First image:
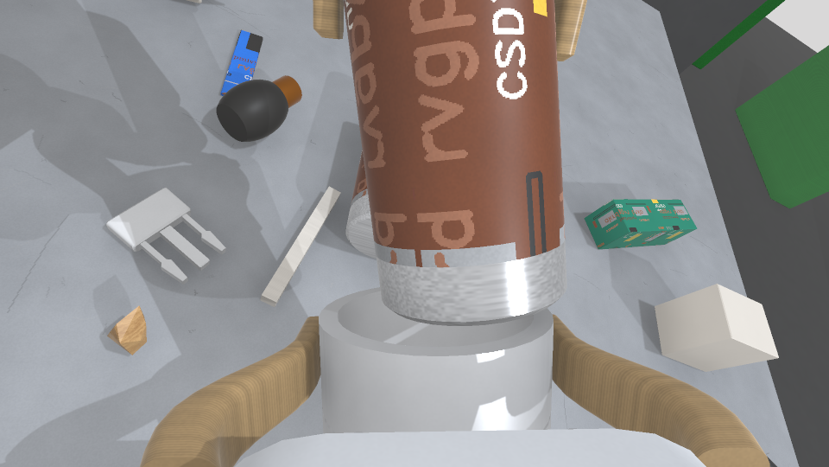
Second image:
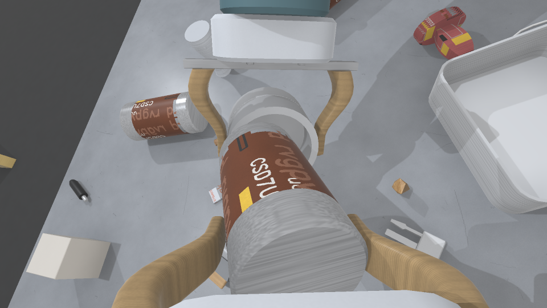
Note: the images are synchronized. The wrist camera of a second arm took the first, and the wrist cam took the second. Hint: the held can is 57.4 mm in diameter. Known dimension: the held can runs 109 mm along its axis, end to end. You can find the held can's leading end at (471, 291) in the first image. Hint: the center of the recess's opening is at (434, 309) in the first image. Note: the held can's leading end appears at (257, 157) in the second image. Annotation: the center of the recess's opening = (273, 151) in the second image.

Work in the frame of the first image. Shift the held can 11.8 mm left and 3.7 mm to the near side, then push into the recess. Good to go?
Not yet. Tilt the held can's back end 5 degrees right and 4 degrees to the far side, pivoting on its leading end. Then make that move, and guide it straight in.
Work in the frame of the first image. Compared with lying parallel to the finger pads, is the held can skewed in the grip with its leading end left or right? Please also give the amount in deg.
11 degrees right
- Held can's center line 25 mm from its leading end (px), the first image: (464, 214)
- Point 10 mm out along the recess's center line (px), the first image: (434, 278)
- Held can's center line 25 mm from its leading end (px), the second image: (264, 173)
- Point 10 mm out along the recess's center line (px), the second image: (274, 157)
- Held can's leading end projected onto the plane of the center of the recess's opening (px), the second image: (257, 153)
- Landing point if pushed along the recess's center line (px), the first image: (471, 306)
